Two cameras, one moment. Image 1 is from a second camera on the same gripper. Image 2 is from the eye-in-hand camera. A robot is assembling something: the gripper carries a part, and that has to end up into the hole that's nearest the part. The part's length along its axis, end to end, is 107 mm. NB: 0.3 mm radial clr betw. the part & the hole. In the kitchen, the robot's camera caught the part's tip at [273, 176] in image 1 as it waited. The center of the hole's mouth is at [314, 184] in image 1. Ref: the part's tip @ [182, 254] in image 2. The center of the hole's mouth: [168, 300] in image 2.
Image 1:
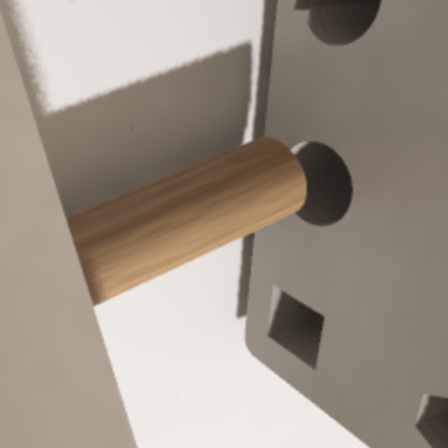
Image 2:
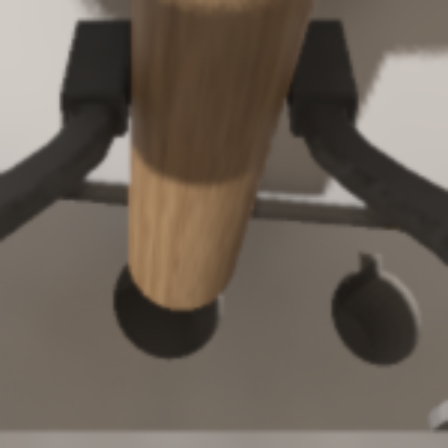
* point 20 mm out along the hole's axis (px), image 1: [245, 202]
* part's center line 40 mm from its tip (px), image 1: [129, 239]
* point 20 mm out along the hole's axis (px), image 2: [193, 264]
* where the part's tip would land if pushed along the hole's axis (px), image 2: [175, 264]
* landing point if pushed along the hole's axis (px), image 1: [292, 171]

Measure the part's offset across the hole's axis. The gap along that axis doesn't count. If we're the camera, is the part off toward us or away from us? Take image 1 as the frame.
away from us

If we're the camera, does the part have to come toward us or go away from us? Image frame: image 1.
toward us

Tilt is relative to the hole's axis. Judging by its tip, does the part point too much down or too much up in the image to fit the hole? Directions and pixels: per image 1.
up

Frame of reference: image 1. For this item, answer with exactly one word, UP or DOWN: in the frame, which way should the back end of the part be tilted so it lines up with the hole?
UP

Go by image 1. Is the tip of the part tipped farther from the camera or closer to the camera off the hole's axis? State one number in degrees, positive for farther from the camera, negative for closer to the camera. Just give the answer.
-5

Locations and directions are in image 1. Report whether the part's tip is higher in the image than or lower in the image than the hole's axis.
higher
